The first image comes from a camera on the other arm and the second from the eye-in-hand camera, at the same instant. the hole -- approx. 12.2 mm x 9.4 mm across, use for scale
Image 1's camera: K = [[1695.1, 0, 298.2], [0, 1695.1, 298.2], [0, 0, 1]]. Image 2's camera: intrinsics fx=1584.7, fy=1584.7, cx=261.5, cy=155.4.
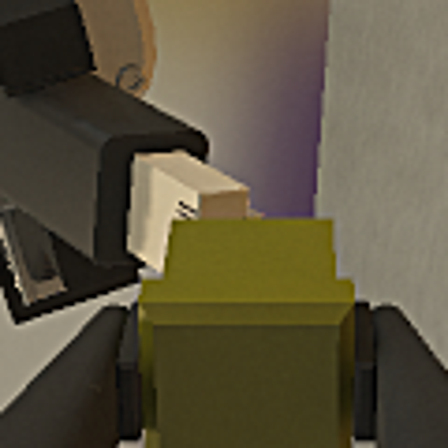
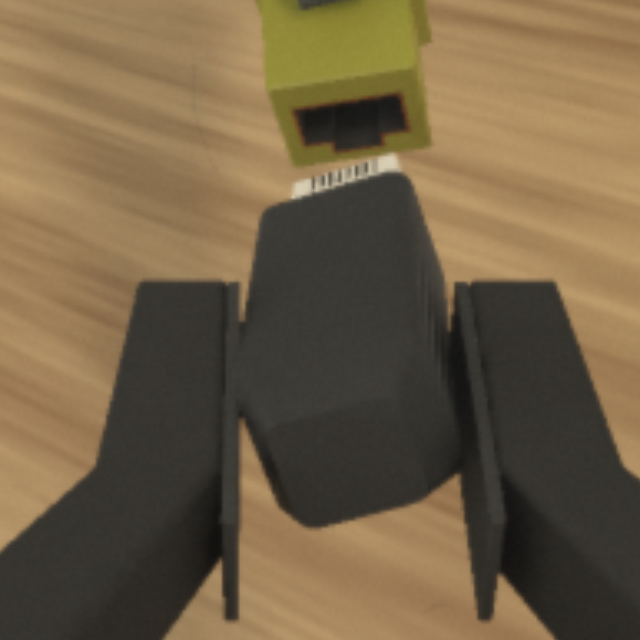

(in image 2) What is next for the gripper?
Swing the grasped part's tail end 2° right and 34° away from the camera, pivoting on its tip. Roll it 8° clockwise, as seen from its tail end. Move the grasped part 4.0 mm away from the camera. Then slide it straight in.
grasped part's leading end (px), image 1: (220, 241)
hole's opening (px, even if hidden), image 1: (253, 293)
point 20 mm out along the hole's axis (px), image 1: (257, 216)
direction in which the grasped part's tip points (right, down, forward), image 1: [0.56, 0.35, -0.75]
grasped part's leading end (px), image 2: (353, 194)
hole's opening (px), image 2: (351, 120)
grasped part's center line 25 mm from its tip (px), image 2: (351, 293)
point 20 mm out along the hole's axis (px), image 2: (364, 266)
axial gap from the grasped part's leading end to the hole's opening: 13.1 mm
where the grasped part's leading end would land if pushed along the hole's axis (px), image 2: (345, 99)
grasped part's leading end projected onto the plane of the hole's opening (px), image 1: (215, 292)
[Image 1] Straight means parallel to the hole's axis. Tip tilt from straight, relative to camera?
5° toward the camera.
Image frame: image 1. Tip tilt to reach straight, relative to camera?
5° away from the camera.
